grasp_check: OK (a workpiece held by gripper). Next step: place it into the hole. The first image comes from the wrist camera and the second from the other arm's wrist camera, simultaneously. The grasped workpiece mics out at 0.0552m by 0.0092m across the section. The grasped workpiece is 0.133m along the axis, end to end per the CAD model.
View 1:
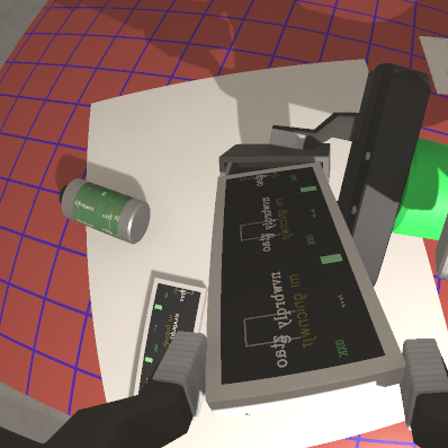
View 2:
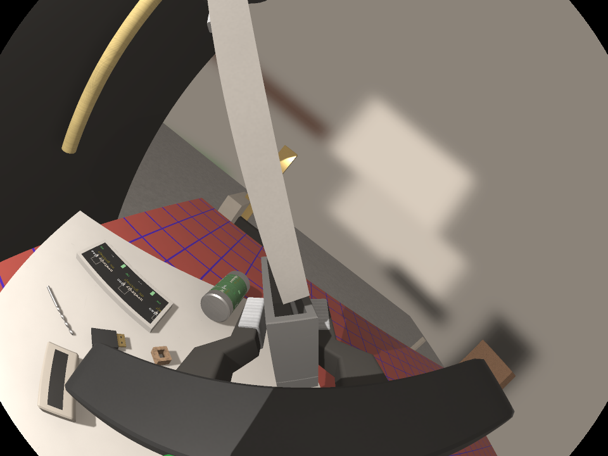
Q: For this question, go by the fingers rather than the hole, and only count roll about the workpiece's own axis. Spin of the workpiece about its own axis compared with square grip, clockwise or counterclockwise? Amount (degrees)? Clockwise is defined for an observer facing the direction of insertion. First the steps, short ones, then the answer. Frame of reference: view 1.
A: Across its tip, its midline runs from (220, 183) to (319, 169)
Square in the fingers, that would run from (220, 181) to (319, 171)
So it's rolled about 3° counterclockwise
Answer: counterclockwise, 3°

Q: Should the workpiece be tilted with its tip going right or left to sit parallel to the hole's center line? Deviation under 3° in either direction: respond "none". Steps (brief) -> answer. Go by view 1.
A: Tip at (269, 176)
50 mm back along its center line: (277, 227)
If it were straight, that would be at (249, 208)
The difference has a component of 25.6 px right
At about 2.3 px/mm, that's 25.6 / 2.3 = 11.1 mm
Its back end leans asin(11.1 / 50) = 13° that way, so its tip points left
Answer: right

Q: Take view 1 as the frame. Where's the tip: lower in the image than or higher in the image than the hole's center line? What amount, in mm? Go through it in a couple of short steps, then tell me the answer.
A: Tip at (269, 176), hole at (272, 171)
Gap along the axis ≈ 10.2 mm
Pushed straight in, it lands at (272, 171)
Its miss has a component of 0.1 px down in the image
Scale that way ≈ 1.72 px/mm
Offset = 0.1 / 1.72 = 0.1 mm
Answer: lower, 0.1 mm

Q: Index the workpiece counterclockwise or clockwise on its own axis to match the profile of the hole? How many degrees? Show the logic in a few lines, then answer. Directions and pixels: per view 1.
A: Across its tip, its midline runs from (220, 183) to (319, 169)
Matched to the hole, that would run from (219, 180) to (319, 172)
So it's rolled about 4° counterclockwise
Answer: clockwise, 4°

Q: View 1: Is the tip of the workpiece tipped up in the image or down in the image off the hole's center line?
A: up
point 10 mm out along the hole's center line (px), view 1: (269, 176)
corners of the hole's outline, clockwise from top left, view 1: (224, 162), (323, 162), (323, 180), (225, 180)
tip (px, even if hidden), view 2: (279, 257)
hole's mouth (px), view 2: (281, 278)
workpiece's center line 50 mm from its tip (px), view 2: (248, 139)
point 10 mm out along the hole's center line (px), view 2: (279, 258)
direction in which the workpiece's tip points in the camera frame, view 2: [0.17, 0.87, 0.47]
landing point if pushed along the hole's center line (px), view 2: (281, 278)
